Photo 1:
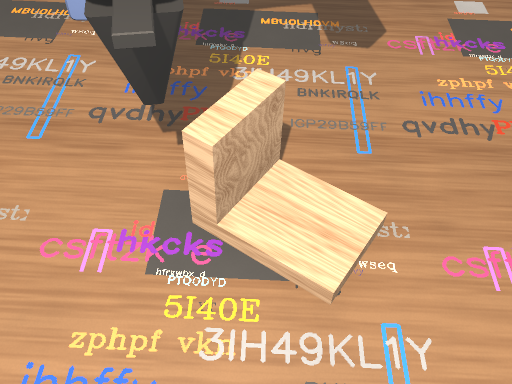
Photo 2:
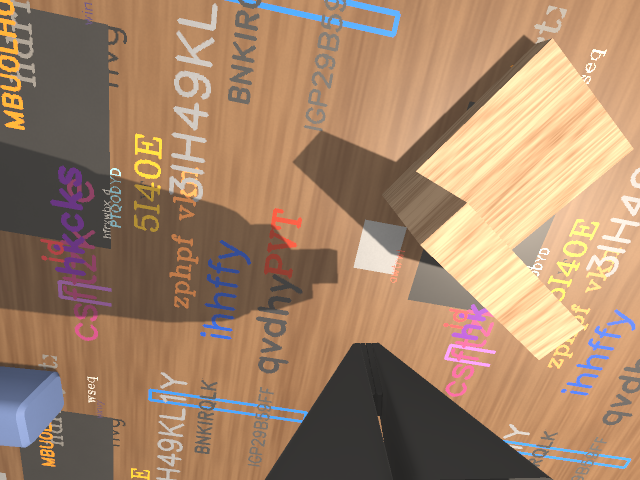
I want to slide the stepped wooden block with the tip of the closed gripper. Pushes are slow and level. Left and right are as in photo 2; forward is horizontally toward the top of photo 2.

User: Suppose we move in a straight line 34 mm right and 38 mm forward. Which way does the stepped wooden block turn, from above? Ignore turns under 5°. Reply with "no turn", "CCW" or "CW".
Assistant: no turn
